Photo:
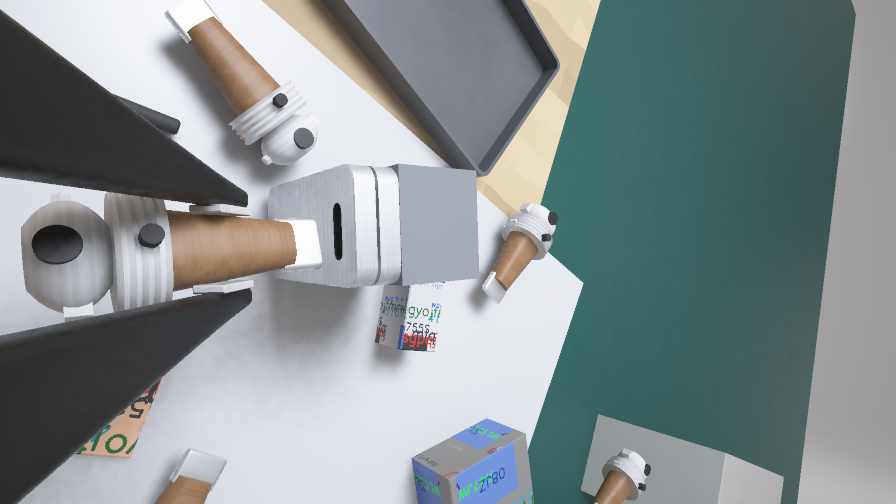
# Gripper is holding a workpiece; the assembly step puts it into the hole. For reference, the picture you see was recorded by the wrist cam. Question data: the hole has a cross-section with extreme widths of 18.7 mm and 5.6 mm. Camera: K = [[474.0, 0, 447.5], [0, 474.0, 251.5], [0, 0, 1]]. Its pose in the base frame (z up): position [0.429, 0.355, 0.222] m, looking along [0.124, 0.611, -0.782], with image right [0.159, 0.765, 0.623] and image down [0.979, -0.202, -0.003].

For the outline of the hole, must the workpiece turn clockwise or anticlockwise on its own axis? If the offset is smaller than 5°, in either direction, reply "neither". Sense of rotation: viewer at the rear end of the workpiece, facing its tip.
Clockwise

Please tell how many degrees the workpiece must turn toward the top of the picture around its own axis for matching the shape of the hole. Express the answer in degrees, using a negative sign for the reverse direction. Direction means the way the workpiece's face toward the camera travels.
-14

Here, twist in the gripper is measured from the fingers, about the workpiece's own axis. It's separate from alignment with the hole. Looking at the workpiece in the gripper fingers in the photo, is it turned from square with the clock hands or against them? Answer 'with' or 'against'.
against

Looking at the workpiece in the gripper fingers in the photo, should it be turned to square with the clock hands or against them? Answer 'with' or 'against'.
with

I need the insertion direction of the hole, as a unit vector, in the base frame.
[0.16, 0.99, 0.00]

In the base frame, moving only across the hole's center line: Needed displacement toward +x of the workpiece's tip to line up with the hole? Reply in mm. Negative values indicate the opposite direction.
-3.6

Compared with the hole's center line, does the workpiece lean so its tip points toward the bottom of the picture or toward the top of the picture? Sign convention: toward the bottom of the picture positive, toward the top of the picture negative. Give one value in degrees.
-1

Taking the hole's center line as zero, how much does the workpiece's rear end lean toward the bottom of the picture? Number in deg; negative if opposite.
1

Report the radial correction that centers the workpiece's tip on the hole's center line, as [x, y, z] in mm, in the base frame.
[-3.6, 0.6, -1.9]

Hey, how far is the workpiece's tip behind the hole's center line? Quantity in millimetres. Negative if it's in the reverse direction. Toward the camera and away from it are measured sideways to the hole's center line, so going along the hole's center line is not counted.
-2.0

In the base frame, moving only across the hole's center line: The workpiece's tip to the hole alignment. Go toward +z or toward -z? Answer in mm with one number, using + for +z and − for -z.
-1.9

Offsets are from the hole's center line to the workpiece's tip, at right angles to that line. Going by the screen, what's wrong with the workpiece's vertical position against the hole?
It's low

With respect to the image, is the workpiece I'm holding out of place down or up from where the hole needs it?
down
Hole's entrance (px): [337, 231]
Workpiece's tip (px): [316, 243]
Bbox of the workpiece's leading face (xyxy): [310, 217, 323, 268]
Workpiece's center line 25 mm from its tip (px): [234, 247]
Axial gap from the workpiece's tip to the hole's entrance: 8.4 mm
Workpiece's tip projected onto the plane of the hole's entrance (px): [340, 242]
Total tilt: 2°
